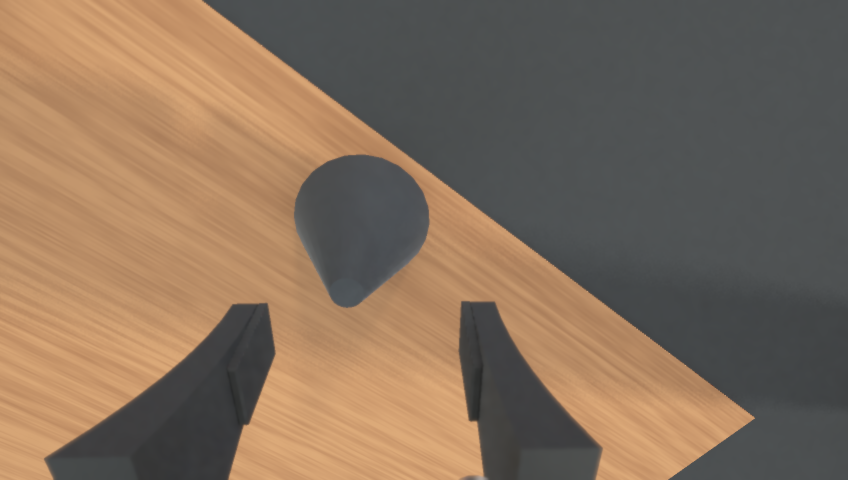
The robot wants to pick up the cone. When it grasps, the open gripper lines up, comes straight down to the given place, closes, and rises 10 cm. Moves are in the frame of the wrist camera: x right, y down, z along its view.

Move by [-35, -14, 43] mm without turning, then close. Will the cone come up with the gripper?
No.

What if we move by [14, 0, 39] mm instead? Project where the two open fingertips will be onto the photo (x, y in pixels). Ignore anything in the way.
[356, 305] and [494, 304]

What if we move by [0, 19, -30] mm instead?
[217, 472] and [472, 467]

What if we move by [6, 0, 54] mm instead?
[338, 299] and [464, 298]

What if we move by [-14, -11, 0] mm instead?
[211, 278] and [399, 277]
